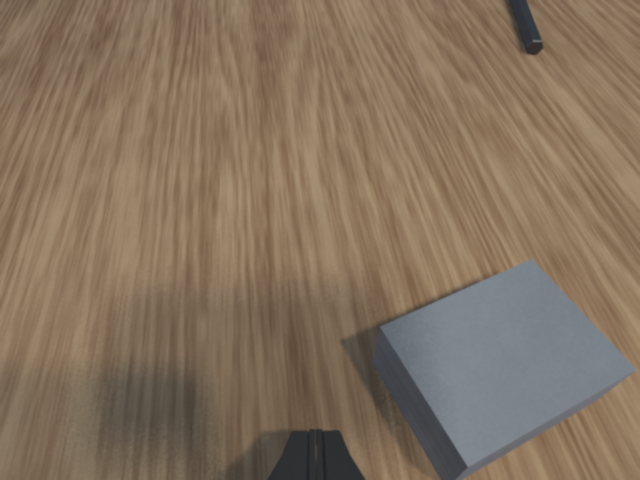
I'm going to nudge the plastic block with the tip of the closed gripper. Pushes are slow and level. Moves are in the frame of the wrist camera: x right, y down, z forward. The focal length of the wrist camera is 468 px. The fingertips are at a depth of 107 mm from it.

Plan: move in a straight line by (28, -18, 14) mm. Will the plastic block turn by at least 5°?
Yes.
